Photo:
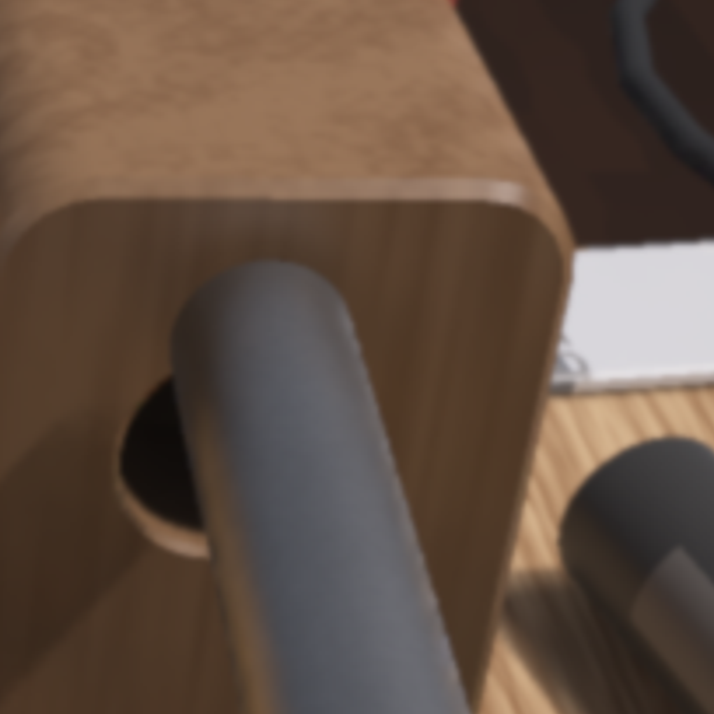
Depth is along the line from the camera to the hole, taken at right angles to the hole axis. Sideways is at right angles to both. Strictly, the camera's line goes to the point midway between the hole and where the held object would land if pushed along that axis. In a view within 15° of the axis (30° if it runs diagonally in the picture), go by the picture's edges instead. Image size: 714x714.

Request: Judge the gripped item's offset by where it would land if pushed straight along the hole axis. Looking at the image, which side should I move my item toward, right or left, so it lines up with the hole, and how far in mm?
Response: Left, 4.3 mm
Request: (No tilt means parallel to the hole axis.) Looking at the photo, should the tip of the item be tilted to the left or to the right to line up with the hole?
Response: To the left.
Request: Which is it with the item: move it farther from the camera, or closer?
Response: Move it farther from the camera, 9.4 mm.
